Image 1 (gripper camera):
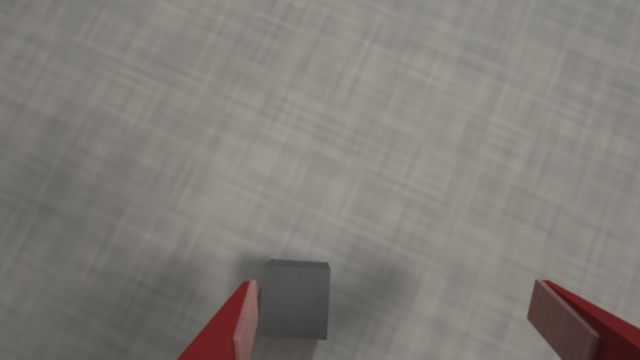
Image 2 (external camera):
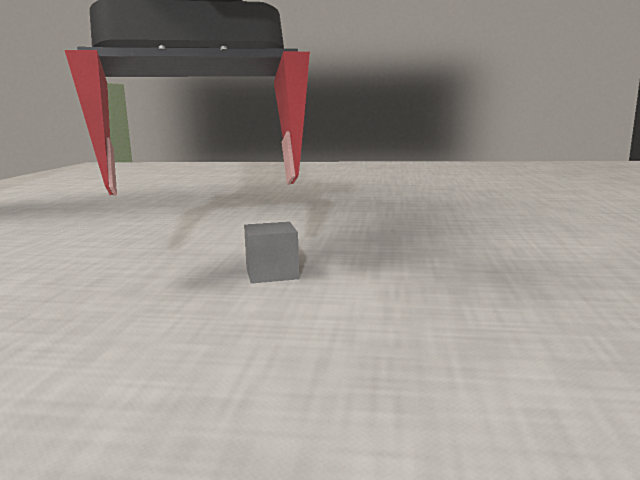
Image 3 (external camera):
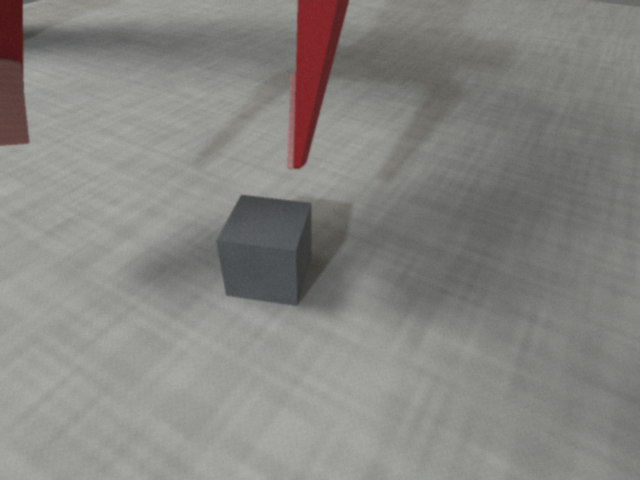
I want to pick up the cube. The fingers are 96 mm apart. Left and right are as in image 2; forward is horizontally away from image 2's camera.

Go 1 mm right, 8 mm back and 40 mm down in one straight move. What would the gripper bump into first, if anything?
The cube
